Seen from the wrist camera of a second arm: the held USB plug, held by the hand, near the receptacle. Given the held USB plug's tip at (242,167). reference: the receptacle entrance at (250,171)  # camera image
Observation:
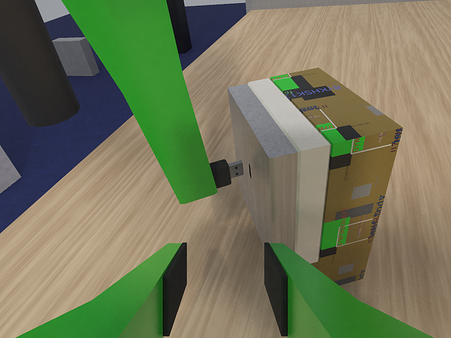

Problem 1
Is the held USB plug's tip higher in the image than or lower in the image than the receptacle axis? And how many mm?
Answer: Higher, 2.6 mm
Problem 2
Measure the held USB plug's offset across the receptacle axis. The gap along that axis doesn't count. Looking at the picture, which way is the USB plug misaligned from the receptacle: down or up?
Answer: Up
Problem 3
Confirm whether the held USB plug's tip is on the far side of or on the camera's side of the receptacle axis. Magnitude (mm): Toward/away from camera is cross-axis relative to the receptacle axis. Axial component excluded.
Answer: Hard to tell from this view: probably between 4.0 mm to the camera's side and 8.0 mm to the far side. I'd look again from closer, or from another side.
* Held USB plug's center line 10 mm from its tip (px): (222,173)
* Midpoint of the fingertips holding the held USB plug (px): (196,185)
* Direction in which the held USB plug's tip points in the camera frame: [0.95, -0.28, 0.17]
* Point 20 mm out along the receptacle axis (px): (209,180)
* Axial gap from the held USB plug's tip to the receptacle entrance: 3.6 mm
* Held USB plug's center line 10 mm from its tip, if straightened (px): (221,172)
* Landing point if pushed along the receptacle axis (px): (249,165)
